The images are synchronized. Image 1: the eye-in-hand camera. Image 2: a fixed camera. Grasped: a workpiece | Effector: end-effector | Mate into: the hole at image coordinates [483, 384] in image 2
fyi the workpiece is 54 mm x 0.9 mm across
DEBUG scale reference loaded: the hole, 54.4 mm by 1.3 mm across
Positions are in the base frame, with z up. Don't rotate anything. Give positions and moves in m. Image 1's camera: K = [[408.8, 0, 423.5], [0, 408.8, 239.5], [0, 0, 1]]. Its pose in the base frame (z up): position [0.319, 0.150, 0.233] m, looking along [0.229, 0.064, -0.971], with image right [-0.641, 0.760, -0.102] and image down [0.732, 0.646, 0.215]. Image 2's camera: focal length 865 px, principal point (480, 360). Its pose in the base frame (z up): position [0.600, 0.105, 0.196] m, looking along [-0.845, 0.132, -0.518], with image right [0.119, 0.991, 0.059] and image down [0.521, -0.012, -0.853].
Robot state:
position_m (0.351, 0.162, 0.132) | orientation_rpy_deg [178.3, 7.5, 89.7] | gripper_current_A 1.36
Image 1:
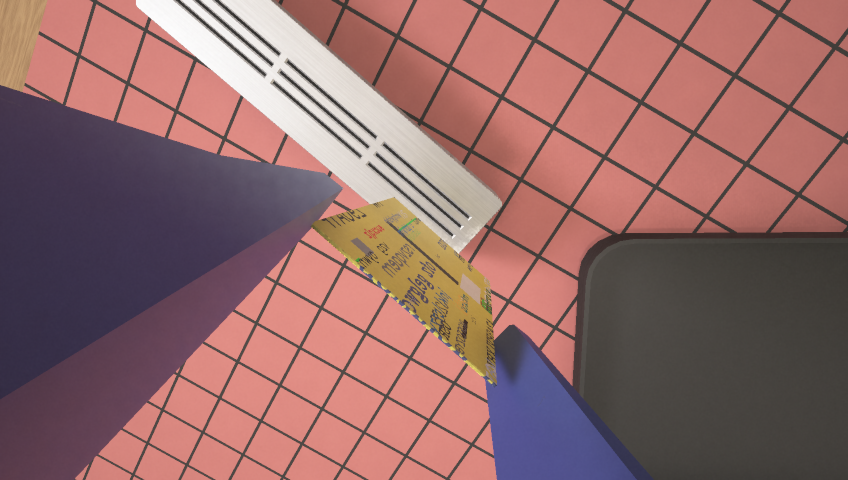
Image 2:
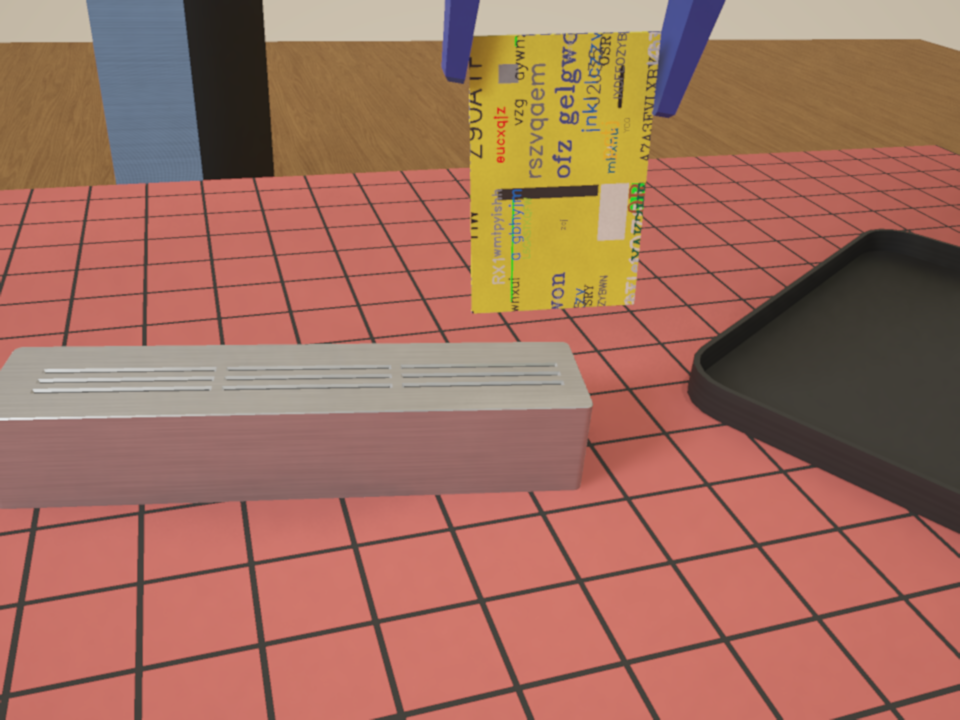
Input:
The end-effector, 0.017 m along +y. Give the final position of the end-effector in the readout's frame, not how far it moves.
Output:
(0.351, 0.179, 0.132)
